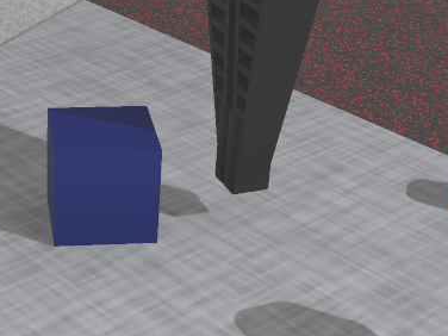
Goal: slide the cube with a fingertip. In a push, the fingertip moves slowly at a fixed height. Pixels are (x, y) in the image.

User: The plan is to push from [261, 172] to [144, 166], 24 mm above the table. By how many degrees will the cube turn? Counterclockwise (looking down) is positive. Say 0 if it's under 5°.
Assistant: -6
